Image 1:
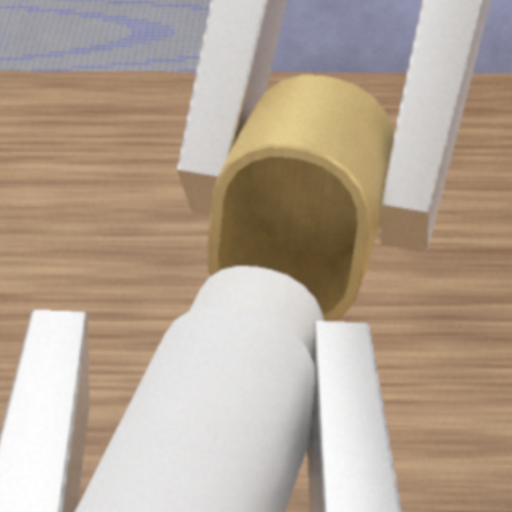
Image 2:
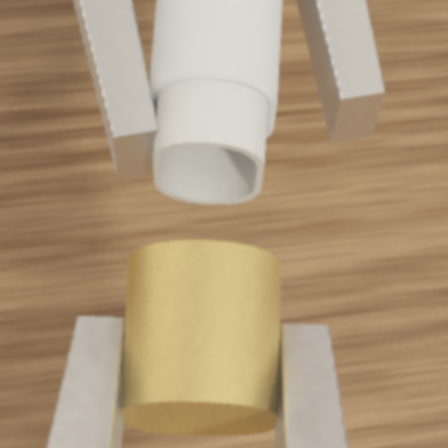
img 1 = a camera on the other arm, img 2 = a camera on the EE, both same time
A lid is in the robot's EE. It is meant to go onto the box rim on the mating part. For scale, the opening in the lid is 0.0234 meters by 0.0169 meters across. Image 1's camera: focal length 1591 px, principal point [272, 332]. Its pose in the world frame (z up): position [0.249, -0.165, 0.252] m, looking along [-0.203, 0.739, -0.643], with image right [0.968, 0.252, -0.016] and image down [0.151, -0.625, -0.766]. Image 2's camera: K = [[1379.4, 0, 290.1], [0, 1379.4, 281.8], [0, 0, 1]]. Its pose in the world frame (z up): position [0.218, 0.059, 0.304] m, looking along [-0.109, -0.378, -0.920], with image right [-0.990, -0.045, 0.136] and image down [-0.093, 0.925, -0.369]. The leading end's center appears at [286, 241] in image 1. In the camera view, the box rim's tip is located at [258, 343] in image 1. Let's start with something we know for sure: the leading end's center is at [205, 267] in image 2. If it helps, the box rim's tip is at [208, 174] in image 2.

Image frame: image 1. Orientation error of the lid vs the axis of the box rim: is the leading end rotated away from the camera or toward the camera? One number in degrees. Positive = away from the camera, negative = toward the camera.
-4

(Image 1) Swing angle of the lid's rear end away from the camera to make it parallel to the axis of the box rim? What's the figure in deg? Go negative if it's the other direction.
-4

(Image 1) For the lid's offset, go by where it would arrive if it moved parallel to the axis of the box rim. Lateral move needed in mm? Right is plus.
1.7 mm

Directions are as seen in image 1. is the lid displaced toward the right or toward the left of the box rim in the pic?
toward the left

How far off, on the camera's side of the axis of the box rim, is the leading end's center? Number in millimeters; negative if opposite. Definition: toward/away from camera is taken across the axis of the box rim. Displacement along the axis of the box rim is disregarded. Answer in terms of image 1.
+4.1

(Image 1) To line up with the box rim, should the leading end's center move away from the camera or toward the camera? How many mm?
Away, 4.1 mm

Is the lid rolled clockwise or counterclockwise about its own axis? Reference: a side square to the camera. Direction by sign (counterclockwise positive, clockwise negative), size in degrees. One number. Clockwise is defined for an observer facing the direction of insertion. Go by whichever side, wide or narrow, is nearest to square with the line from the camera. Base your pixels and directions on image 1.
-13
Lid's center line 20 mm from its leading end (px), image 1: [317, 168]
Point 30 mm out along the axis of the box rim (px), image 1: [314, 210]
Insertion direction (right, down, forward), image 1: [-0.24, 0.58, -0.77]
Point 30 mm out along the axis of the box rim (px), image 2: [194, 382]
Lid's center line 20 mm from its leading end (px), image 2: [200, 416]
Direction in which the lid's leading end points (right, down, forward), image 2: [0.02, -0.96, 0.27]
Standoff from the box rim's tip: 15.4 mm
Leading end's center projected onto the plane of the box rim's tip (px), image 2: [212, 162]
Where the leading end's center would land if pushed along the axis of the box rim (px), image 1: [255, 312]
